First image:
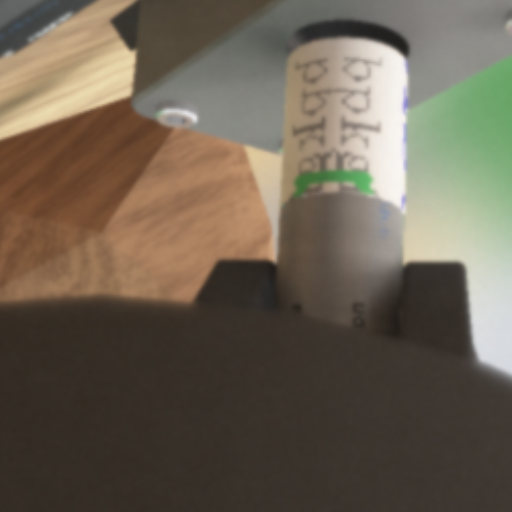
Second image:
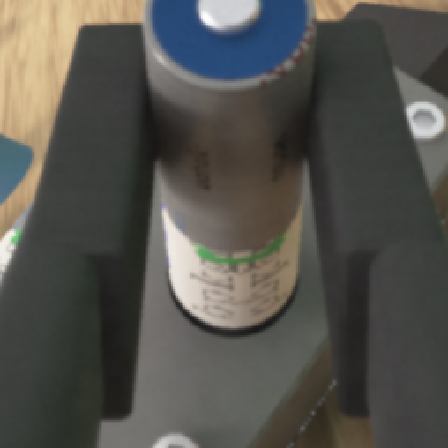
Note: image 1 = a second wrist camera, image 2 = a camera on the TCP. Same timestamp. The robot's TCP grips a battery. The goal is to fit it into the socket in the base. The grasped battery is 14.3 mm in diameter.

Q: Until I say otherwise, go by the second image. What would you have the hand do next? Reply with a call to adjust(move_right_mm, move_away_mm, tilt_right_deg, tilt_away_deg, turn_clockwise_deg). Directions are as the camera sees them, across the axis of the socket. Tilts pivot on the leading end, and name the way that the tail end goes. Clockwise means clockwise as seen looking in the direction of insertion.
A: adjust(0.0, 0.1, 0, 0, 0)
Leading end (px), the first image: (347, 62)
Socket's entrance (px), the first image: (347, 48)
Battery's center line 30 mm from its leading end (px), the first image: (338, 303)
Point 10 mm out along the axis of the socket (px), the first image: (345, 124)
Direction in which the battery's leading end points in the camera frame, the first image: [0.01, -0.91, 0.41]
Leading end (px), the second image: (233, 265)
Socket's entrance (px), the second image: (233, 271)
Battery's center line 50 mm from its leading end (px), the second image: (229, 11)
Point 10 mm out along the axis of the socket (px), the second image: (232, 232)
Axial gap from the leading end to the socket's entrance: 2 mm
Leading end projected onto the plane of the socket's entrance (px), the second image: (233, 272)
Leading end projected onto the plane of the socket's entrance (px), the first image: (347, 48)
